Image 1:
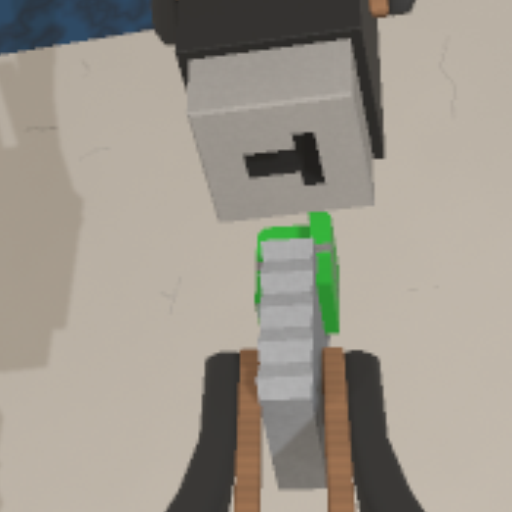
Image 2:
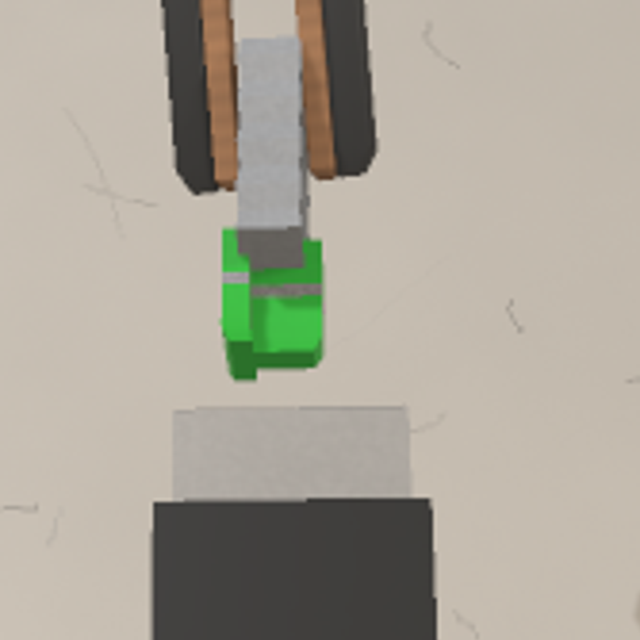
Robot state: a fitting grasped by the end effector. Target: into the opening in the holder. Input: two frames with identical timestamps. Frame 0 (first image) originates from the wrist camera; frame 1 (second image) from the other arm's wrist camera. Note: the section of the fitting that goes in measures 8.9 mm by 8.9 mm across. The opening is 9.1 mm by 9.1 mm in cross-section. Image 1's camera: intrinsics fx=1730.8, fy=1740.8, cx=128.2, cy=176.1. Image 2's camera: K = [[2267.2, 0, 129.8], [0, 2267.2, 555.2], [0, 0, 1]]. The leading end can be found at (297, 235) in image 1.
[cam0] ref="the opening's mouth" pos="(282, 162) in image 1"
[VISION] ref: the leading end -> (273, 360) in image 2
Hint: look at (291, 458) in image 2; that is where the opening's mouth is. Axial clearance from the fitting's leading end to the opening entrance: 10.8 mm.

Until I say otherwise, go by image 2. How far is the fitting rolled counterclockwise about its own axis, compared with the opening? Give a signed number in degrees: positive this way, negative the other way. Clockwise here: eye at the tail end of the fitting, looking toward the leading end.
-3
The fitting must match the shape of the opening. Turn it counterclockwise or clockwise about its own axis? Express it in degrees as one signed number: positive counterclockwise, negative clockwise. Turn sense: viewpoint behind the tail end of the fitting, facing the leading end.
3
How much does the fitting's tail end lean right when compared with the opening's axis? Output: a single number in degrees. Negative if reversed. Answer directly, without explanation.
1
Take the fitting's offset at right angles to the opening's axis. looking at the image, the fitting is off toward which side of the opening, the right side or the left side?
the left side
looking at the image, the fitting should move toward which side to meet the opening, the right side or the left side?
the right side
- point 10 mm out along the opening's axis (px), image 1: (282, 224)
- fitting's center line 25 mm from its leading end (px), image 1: (294, 409)
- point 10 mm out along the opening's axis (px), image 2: (289, 360)
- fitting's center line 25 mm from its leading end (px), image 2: (275, 131)
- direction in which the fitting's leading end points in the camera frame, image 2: [-0.03, 0.91, -0.41]
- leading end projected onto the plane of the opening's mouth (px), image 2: (274, 466)
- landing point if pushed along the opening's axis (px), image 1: (296, 168)
